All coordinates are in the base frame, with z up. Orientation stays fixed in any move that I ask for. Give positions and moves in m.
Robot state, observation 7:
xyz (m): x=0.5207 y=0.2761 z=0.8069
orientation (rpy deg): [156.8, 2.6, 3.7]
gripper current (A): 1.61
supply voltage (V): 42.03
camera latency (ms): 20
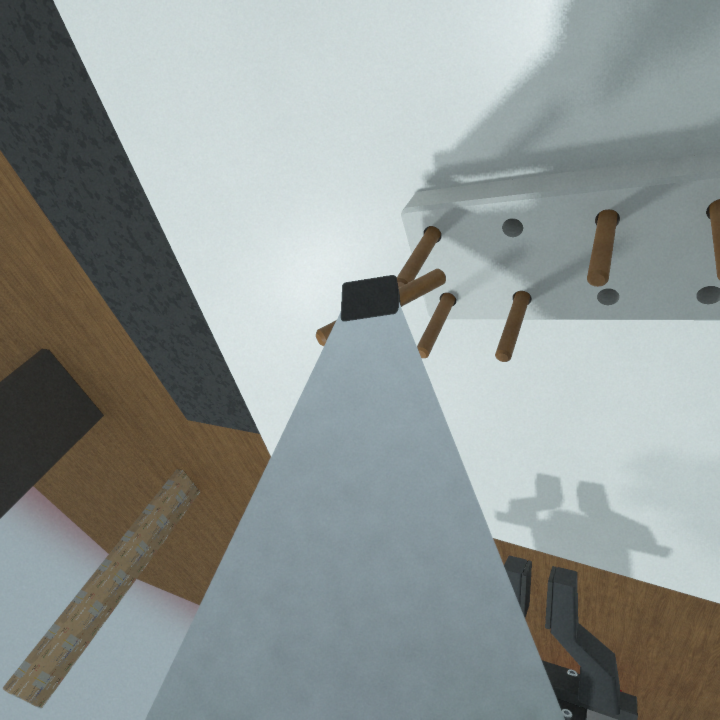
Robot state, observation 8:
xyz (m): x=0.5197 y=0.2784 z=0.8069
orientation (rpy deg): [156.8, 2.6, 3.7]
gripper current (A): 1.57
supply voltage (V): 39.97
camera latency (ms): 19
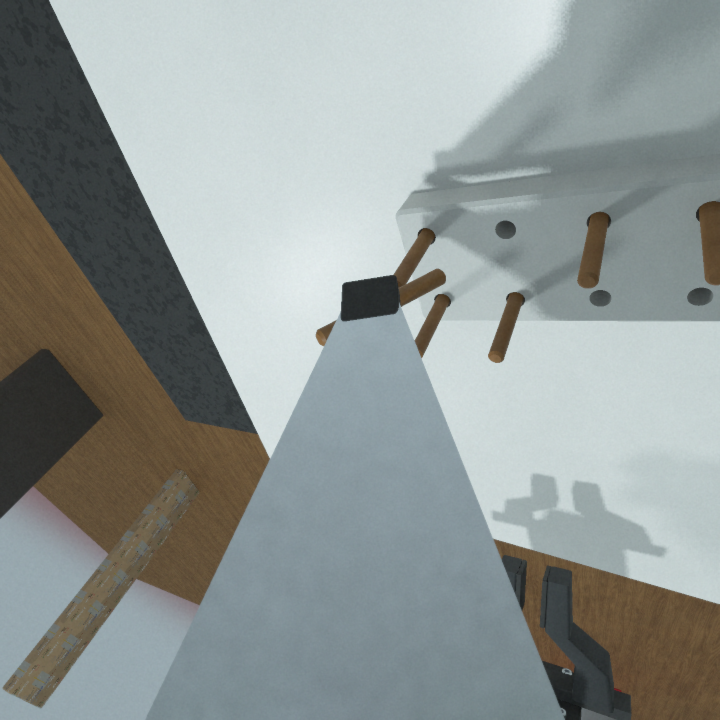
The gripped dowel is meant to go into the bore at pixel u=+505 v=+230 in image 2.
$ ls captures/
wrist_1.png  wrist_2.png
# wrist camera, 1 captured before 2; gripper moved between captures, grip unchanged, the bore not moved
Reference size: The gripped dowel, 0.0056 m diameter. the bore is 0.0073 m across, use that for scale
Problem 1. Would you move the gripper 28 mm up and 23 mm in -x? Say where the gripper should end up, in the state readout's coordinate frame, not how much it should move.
x=0.4967 y=0.2784 z=0.8349
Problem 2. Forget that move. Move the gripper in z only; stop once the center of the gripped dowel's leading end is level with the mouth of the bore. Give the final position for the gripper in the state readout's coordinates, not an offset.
x=0.5197 y=0.2784 z=0.7745
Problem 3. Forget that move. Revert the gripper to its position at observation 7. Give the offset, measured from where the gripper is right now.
x=0.0010 y=-0.0023 z=0.0000
